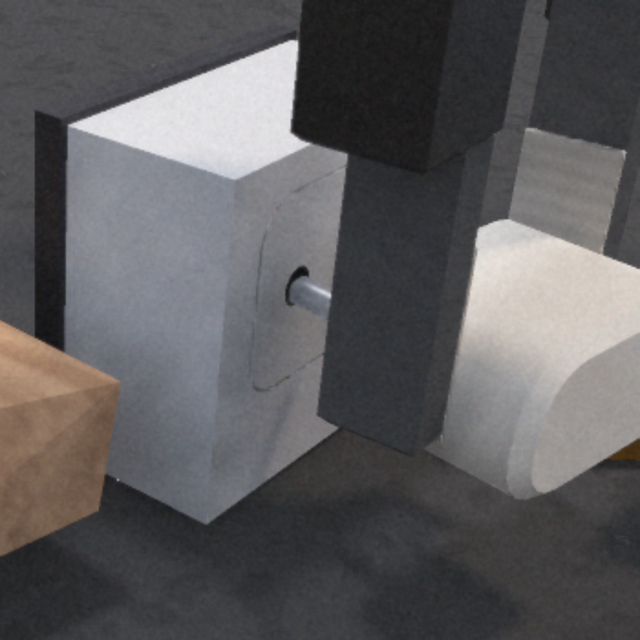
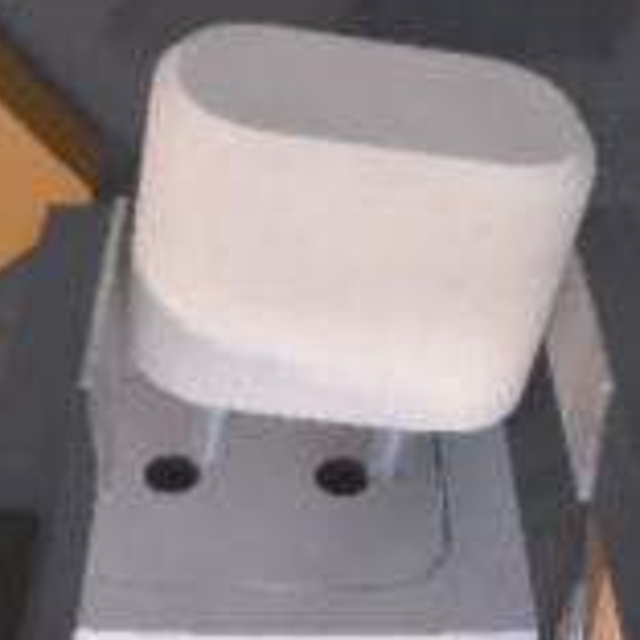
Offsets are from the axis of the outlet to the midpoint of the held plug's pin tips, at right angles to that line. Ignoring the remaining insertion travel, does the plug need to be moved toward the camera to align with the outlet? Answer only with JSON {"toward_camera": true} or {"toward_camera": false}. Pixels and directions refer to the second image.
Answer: {"toward_camera": false}
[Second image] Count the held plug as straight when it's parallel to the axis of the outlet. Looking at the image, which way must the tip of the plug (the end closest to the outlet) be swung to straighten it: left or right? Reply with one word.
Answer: right
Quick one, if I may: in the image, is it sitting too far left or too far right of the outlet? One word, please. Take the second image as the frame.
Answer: right
